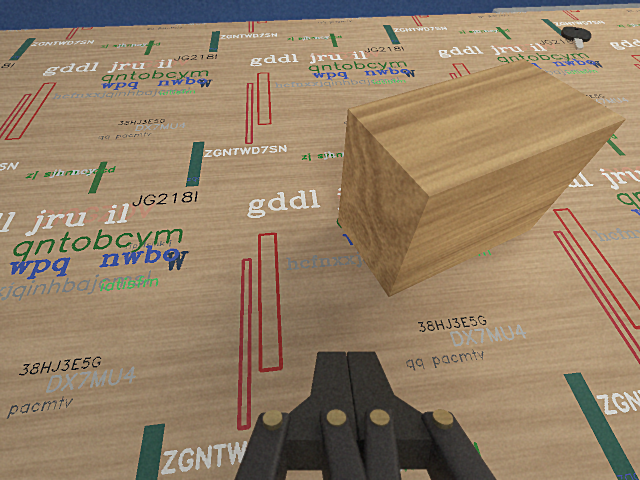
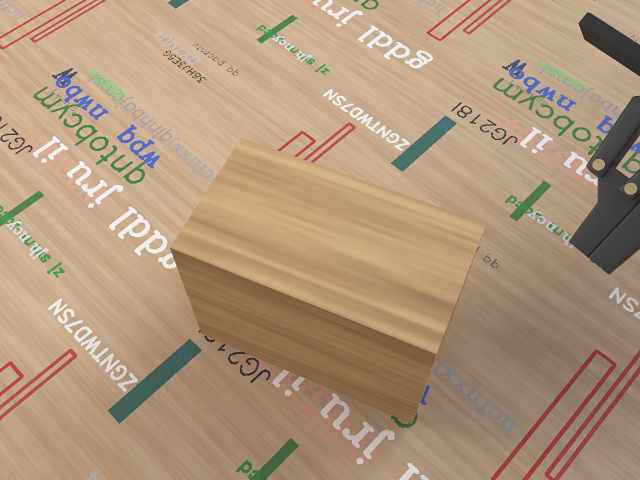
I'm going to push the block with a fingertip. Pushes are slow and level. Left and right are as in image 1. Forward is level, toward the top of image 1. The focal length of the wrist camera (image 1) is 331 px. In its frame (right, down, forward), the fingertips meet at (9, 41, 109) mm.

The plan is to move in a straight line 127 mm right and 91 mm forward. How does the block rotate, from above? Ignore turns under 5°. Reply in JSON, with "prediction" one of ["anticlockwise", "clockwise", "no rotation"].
{"prediction": "no rotation"}
